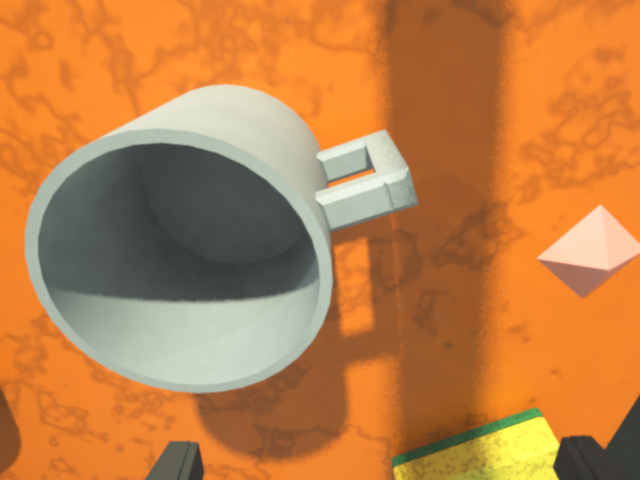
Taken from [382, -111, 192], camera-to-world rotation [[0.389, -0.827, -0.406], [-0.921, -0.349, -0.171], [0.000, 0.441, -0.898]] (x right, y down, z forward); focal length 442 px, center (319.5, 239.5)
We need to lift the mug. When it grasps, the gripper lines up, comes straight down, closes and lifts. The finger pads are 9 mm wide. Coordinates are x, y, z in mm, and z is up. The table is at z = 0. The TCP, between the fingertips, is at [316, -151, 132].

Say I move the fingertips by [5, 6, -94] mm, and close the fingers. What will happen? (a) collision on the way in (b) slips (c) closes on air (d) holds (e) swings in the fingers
d

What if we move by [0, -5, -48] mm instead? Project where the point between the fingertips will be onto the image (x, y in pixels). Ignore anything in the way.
[375, 318]

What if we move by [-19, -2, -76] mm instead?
[335, 308]

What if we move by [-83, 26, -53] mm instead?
[199, 449]

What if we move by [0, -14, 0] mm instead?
[440, 472]
